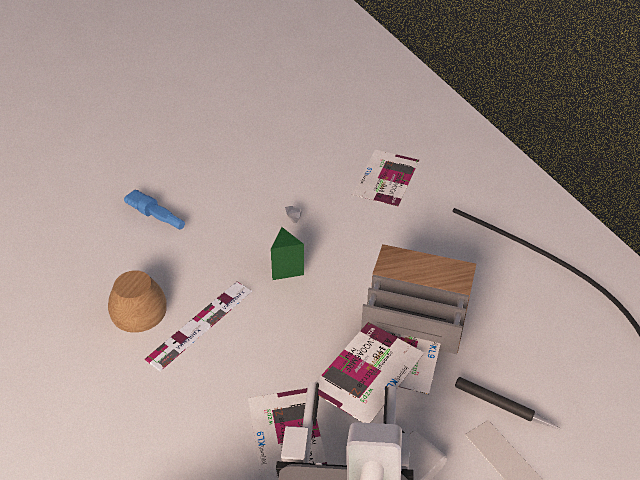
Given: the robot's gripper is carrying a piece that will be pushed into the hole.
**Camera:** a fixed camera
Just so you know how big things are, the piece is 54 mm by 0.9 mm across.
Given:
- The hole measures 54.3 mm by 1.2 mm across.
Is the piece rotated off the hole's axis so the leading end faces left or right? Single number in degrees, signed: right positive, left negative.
19
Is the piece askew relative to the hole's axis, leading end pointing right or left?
Right
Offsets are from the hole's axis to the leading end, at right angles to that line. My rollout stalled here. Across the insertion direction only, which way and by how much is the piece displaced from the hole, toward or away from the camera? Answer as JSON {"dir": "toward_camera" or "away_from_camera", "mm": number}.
{"dir": "away_from_camera", "mm": 2}
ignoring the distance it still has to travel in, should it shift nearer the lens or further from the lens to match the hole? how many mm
nearer the lens, 2 mm
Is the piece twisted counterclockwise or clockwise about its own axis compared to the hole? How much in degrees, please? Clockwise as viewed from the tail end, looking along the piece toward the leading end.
Clockwise, 2°
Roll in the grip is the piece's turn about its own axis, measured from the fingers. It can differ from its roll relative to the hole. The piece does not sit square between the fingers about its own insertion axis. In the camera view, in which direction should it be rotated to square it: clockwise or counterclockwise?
Counterclockwise
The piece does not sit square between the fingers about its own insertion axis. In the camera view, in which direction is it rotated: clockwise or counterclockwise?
Clockwise
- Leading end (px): (395, 337)
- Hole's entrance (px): (409, 329)
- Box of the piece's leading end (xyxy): [369, 322, 422, 352]
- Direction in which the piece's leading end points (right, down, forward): [0.57, -0.53, 0.62]
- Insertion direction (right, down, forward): [0.28, -0.67, 0.69]
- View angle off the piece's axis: 53°
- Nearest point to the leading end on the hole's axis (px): (407, 338)
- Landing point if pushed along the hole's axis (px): (398, 328)
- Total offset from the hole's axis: 9 mm
